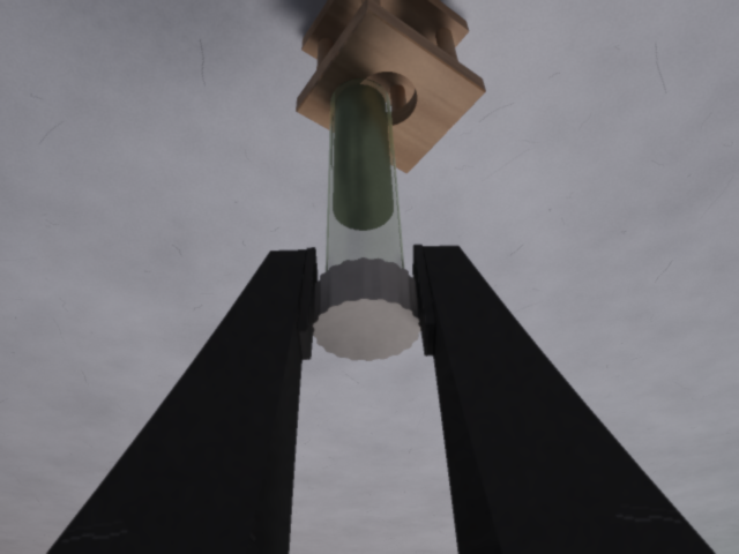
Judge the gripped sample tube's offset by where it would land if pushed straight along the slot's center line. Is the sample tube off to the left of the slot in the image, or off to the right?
It's off to the left.

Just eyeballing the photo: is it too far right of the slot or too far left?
It's too far left.

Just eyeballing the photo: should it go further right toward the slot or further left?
It should go further right.
